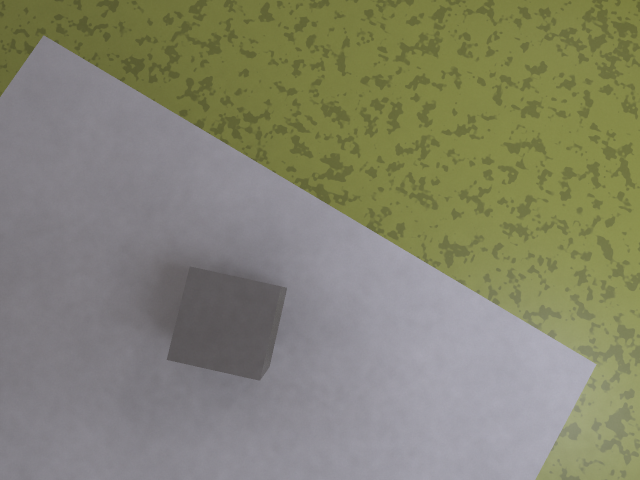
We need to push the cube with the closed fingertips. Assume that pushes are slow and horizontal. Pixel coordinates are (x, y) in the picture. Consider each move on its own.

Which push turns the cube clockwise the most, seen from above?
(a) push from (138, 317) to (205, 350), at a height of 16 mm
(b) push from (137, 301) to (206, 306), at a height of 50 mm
(b)

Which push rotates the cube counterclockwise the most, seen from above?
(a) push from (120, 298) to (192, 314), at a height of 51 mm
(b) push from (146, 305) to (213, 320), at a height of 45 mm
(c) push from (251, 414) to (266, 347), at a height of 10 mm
(c)

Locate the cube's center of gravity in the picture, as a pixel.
(232, 320)

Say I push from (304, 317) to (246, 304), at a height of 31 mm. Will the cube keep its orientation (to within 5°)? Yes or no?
No

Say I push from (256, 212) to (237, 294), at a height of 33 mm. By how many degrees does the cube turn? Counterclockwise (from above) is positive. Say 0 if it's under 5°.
0

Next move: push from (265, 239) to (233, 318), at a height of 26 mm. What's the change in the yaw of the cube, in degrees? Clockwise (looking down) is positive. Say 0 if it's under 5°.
0
